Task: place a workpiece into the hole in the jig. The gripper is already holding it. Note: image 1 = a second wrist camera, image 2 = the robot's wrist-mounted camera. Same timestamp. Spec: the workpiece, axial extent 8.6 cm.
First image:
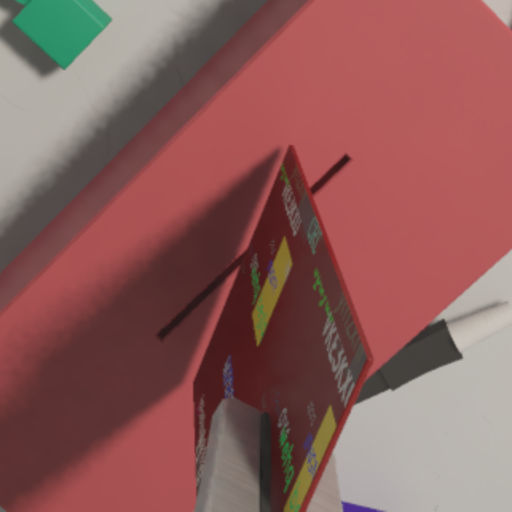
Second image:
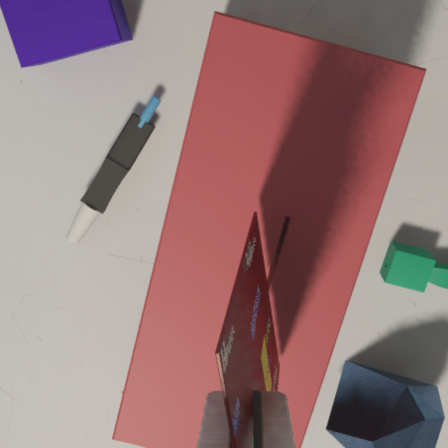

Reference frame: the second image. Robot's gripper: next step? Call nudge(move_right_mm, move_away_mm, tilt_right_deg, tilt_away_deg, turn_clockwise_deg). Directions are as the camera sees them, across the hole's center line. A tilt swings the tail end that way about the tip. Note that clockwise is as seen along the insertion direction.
nudge(-0.7, 2.8, 5, -2, 23)

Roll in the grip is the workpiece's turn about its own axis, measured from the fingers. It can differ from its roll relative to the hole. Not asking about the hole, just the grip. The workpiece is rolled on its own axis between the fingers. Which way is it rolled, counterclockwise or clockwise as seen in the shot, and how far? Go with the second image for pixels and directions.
Counterclockwise, 9°

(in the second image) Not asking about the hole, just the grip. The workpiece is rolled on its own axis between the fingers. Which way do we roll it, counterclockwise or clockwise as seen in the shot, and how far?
Clockwise, 9°
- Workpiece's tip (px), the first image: (241, 267)
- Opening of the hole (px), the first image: (251, 250)
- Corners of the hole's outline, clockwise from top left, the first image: (159, 333), (342, 157), (347, 162), (164, 337)
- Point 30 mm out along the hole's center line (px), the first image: (246, 314)
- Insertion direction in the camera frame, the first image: [0.01, -0.27, 0.96]
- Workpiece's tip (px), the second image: (267, 291)
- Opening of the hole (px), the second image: (265, 295)
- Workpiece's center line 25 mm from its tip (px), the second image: (261, 328)
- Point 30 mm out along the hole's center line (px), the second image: (267, 336)
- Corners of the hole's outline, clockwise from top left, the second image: (285, 219), (289, 220), (246, 366), (242, 365)
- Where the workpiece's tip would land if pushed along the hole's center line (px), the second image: (267, 287)
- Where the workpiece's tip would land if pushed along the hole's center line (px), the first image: (242, 260)
